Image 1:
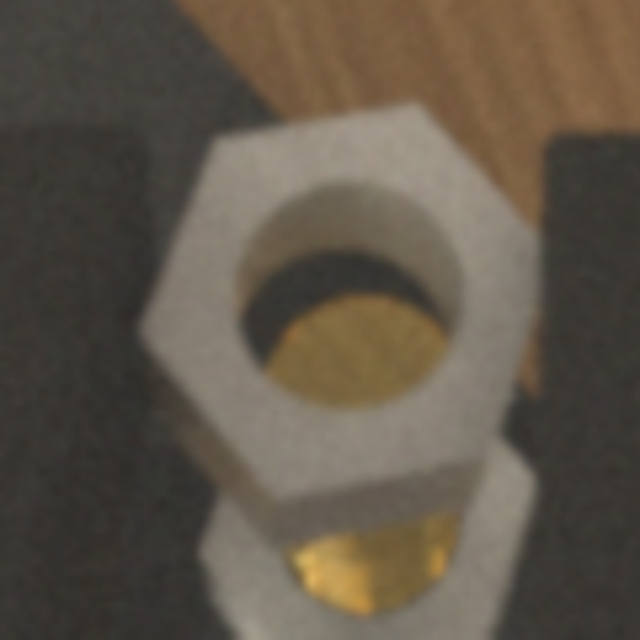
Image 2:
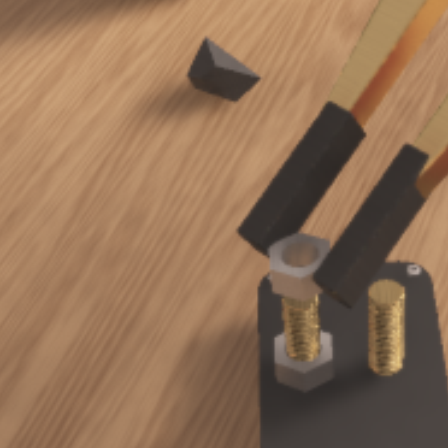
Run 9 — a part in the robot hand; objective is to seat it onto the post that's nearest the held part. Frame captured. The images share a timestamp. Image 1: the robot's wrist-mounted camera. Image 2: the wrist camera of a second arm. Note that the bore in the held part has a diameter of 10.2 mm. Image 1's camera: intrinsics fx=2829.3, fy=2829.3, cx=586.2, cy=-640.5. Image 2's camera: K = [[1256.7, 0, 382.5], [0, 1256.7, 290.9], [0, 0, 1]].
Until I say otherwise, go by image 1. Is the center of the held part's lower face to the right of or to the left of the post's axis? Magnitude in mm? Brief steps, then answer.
Bottom at (340, 355), post at (363, 394)
Gap along the axis ≈ 7.0 mm
Pushed straight on, it lands at (343, 403)
Its miss has a component of 20.0 px left
Scale that way ≈ 20.72 px/mm
Offset = 20.0 / 20.72 = 1.0 mm
Answer: 1.0 mm left

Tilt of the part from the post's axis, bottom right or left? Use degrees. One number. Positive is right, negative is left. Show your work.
Bottom at (340, 355)
10 mm back along its center line: (351, 281)
If it were straight, that would be at (335, 279)
The difference has a component of 15.9 px right
At about 23.01 px/mm, that's 15.9 / 23.01 = 0.7 mm
Its rear end leans asin(0.7 / 10) = 4° that way, so its bottom points left
Answer: -4

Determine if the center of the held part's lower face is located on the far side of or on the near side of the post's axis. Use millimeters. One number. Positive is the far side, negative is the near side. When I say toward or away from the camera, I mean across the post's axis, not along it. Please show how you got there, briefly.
Image 1: bottom at (340, 355), post at (363, 394)
Image 2: bottom at (302, 278), post at (300, 296)
Let g be the gap along the axis, d the offset away from image 1's camera, and s the offset to the right in image 1
s ≈ -1.0 mm
In image 1 it looks 1.8 mm out along the axis: 0.3 g + 0.95 d + 0.01 s = 1.8
In image 2 it looks 4.7 mm out along the axis: 0.7 g - 0.57 d + 0.44 s = 4.7
Solving: g = 7.1 mm, d = -0.3 mm
Answer: -0.3

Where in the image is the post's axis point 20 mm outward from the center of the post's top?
(356, 245)

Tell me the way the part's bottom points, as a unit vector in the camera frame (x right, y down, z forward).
[-0.12, 0.60, 0.79]

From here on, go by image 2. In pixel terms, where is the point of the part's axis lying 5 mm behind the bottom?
(301, 264)

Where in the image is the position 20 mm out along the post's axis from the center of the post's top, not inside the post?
(297, 242)

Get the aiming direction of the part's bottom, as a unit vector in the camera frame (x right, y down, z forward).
[0.05, 0.73, 0.68]

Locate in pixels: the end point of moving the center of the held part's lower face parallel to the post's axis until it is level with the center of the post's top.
(303, 297)
